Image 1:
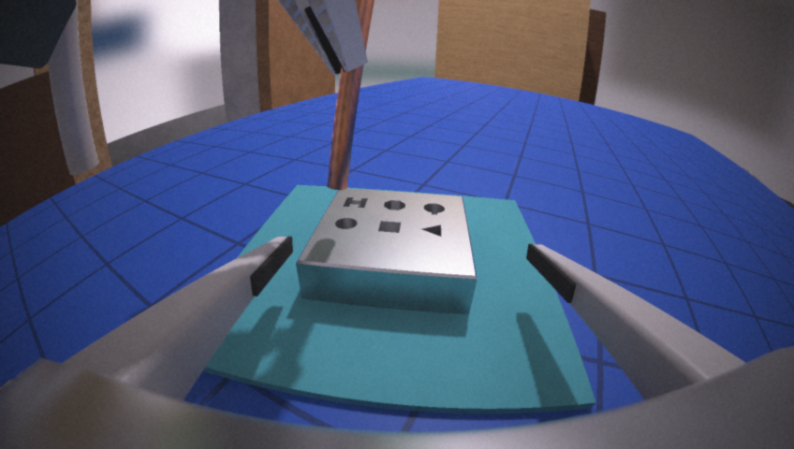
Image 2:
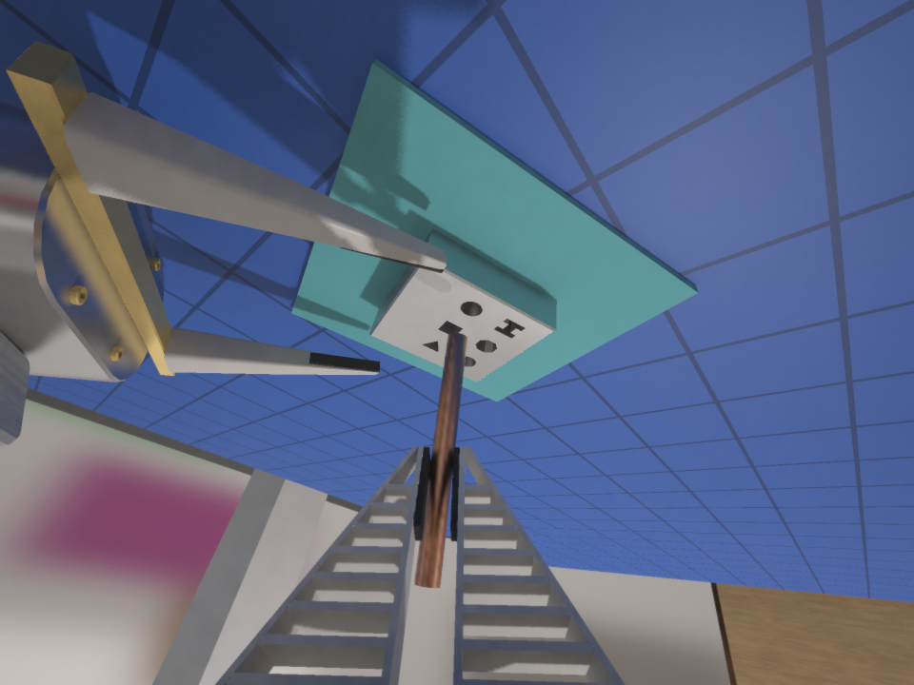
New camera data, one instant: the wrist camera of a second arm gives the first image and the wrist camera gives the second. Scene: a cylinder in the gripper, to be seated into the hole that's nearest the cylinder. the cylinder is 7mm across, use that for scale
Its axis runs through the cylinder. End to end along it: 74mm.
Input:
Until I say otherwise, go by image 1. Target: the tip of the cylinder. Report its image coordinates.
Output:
[337, 186]

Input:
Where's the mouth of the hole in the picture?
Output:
[346, 223]

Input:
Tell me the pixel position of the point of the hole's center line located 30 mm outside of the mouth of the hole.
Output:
[343, 147]

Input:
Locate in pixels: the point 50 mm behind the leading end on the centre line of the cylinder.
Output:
[356, 40]

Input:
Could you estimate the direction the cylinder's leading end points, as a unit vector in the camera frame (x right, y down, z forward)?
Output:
[-0.16, 0.91, 0.39]

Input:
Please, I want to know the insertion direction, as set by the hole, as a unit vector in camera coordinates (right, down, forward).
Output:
[-0.03, 0.87, 0.50]

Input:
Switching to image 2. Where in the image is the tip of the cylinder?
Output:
[457, 337]

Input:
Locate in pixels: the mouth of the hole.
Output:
[471, 309]

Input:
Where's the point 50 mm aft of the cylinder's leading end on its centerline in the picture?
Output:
[439, 488]

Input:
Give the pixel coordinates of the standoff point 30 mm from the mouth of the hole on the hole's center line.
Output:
[459, 375]

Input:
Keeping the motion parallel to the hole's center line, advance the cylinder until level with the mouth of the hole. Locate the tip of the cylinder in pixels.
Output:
[464, 302]

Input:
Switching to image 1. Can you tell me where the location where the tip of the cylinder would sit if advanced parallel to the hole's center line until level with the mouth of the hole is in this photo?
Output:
[339, 228]

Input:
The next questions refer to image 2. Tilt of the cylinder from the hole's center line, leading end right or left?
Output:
left

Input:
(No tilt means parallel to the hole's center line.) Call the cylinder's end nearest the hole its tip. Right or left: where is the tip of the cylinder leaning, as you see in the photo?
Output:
left

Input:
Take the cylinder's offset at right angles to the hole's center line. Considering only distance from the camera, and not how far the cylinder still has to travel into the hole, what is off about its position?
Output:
It is too close to the camera

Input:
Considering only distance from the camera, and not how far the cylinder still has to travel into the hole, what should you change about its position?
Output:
Move it farther from the camera

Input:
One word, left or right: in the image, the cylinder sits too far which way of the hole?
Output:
left

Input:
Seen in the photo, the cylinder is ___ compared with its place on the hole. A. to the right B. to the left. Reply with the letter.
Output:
B

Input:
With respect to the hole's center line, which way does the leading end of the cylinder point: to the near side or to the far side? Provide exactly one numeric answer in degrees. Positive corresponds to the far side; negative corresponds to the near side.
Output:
-9

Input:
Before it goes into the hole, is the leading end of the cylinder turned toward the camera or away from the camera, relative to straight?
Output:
toward
